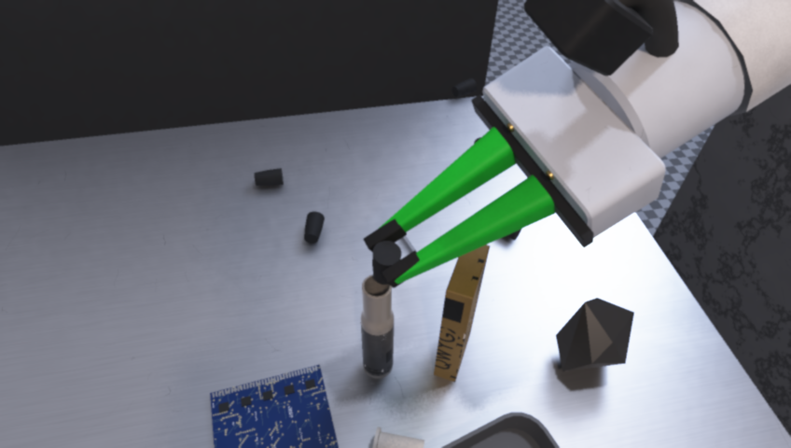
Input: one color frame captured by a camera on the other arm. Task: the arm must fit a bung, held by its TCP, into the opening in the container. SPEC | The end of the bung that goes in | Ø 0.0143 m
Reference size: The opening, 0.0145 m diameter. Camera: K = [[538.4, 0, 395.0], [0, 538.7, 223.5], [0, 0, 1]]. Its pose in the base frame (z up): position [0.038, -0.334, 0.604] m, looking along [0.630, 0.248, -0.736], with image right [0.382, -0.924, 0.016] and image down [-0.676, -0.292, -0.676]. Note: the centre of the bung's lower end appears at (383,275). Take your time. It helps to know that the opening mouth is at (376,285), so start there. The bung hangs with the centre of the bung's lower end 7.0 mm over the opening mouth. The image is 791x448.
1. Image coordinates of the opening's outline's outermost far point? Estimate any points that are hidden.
(376,275)
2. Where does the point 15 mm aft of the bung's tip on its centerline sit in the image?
(385,261)
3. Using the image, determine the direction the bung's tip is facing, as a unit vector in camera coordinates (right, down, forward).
[-0.09, 0.57, 0.82]
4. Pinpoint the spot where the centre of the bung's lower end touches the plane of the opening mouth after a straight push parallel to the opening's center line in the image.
(383,282)
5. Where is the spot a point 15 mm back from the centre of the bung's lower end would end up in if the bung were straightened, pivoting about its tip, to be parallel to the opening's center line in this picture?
(383,258)
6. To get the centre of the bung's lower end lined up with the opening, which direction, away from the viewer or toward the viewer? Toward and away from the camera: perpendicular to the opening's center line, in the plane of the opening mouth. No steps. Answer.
Toward
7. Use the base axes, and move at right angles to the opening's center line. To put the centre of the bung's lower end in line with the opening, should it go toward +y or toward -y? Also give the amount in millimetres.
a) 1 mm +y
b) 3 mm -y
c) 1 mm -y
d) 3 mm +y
d
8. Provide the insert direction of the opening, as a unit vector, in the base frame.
[0.00, 0.00, -1.00]
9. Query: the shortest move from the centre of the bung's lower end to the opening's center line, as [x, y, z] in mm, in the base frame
[-3.2, 2.9, 0.0]
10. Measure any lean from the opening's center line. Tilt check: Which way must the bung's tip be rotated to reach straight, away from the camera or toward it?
The tip must be rotated 8° toward the camera.
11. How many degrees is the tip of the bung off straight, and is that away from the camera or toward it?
8°, away from the camera
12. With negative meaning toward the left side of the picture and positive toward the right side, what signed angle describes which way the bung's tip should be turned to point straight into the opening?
+4°
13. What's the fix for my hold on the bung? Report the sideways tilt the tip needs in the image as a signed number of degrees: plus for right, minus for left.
4°
